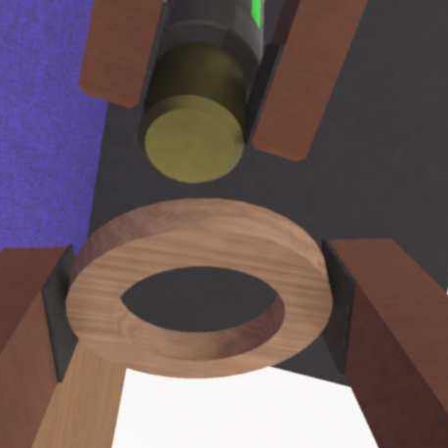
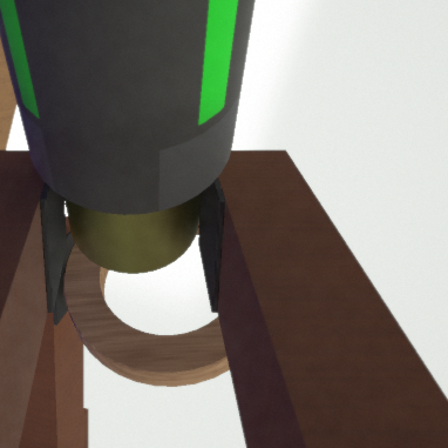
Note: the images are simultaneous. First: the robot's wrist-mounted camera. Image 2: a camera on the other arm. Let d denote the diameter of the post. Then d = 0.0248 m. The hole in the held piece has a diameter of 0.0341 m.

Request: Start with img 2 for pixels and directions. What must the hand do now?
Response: Swing the held piece's back end 5.6° left and 2.2° farther from the camera, pivoting on its leading end. Shift the held piece 0.007 m left and 0.008 m closer to the camera. Then slide it straight on.
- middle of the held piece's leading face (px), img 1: (199, 289)
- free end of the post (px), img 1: (189, 148)
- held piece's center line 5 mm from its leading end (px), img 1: (199, 309)
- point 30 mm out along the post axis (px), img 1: (175, 247)
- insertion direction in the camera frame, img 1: [0.08, -0.81, 0.58]
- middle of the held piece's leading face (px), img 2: (168, 270)
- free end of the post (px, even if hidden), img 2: (134, 222)
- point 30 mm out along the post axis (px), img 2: (137, 294)
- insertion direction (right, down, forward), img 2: [-0.03, -0.59, -0.81]
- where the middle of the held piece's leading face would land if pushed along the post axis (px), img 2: (171, 189)
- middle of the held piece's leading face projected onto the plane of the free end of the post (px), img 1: (210, 181)

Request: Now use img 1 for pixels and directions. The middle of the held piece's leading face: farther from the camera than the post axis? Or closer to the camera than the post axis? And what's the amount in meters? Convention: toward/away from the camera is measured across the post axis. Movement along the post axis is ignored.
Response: farther, 0.009 m
